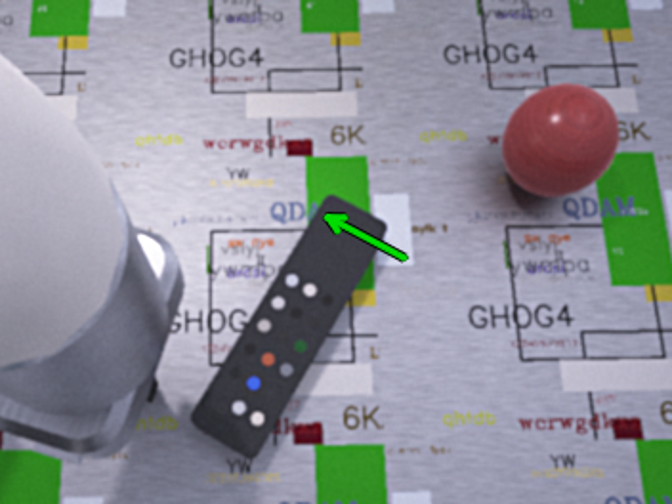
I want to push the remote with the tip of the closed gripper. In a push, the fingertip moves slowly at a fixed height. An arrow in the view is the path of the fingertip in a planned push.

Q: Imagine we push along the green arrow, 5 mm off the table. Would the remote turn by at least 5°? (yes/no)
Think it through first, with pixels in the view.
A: The push goes from (404, 257) to (327, 217).
In the view, it goes mostly left.
The center of mass is at (292, 322).
The push's line passes above the center of mass.
Pushing left, above the center of mass, turns it counterclockwise.
Answer: yes
